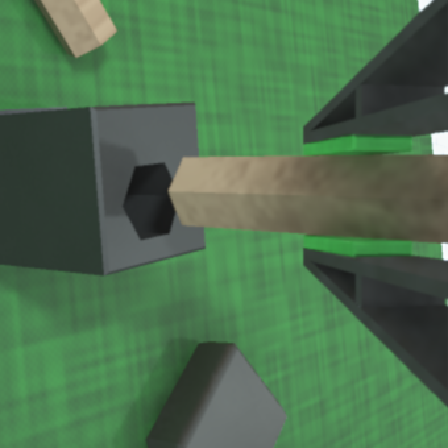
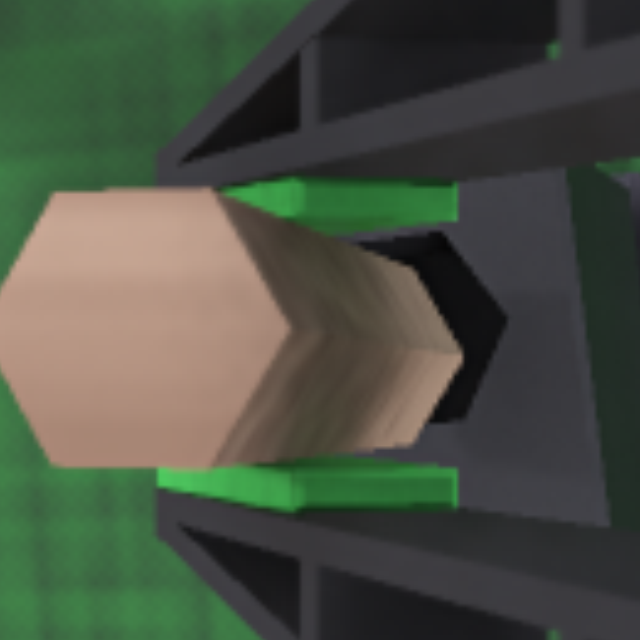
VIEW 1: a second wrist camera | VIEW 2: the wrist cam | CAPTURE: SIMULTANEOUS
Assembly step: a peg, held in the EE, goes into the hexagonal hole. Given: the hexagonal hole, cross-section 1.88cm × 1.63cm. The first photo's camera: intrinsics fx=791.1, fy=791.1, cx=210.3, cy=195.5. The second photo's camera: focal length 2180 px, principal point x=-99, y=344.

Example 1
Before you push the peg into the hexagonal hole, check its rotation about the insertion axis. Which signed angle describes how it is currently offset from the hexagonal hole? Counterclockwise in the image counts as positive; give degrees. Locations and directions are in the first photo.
-7°

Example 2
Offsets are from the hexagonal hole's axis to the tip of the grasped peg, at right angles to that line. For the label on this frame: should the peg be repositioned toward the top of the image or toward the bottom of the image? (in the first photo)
Bottom

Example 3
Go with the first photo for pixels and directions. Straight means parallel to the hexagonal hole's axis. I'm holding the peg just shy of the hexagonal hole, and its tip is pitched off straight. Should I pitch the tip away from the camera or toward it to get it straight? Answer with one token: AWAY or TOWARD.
TOWARD

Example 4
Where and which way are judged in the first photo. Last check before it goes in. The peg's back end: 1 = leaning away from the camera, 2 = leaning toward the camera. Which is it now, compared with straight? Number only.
2

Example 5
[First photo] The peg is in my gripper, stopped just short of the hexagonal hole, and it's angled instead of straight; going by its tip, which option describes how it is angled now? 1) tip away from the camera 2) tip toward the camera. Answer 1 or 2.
1
